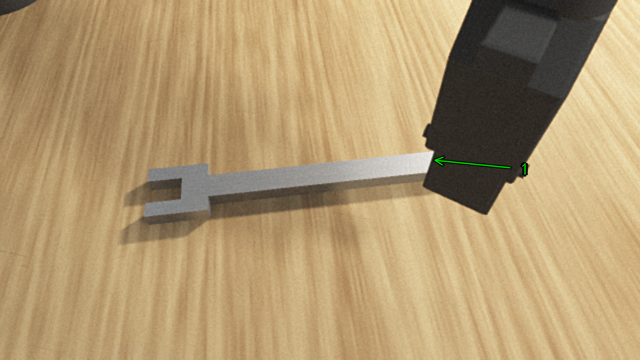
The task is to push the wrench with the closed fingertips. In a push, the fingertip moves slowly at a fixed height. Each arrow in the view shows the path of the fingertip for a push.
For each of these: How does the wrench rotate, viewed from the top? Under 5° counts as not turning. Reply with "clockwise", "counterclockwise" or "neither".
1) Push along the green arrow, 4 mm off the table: neither
